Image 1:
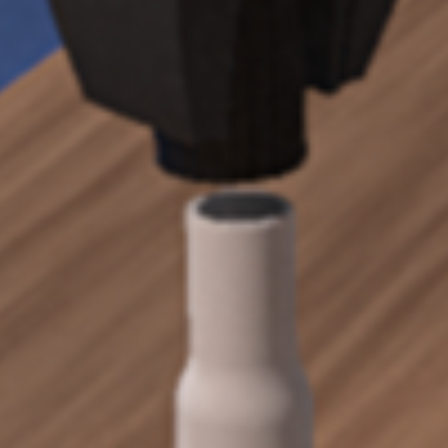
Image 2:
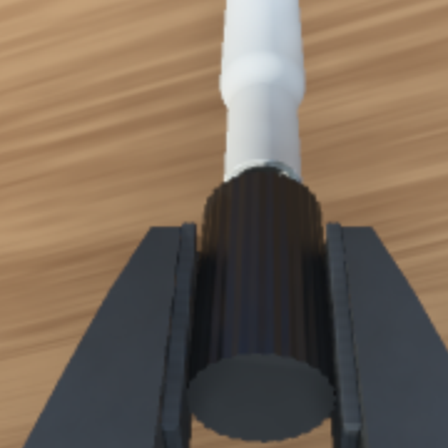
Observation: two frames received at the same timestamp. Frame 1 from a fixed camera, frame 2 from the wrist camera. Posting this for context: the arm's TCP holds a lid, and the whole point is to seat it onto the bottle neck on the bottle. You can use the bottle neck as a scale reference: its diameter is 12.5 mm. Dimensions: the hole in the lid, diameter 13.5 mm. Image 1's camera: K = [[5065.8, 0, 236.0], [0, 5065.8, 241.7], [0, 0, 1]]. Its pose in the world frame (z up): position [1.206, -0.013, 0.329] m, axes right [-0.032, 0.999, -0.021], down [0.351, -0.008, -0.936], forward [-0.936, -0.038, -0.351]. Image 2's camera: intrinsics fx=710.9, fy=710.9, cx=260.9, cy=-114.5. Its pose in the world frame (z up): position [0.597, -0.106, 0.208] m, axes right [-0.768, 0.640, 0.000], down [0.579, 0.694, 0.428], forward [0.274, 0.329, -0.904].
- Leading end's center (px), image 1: x=231, y=158
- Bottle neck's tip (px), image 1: x=240, y=207
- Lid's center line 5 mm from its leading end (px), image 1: x=230, y=118
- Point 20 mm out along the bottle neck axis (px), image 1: x=236, y=43
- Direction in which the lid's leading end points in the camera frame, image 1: [0.03, 0.93, 0.36]
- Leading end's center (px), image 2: x=262, y=214
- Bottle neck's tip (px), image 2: x=263, y=189
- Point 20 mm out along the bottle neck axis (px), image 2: x=263, y=311
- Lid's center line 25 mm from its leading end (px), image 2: x=260, y=392
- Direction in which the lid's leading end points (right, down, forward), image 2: [0.01, -0.43, 0.90]
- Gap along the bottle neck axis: 5.7 mm
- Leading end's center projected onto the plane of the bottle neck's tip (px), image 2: x=262, y=183
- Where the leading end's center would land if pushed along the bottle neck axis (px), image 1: x=232, y=205

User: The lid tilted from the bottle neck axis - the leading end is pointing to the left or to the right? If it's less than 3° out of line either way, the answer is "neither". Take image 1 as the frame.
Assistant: neither

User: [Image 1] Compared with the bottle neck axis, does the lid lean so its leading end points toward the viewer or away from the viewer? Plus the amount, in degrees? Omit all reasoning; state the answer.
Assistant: 0°

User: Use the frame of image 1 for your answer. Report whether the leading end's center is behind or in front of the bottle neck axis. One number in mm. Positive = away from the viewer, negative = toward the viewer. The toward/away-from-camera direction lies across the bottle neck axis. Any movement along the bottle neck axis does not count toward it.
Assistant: 0.7
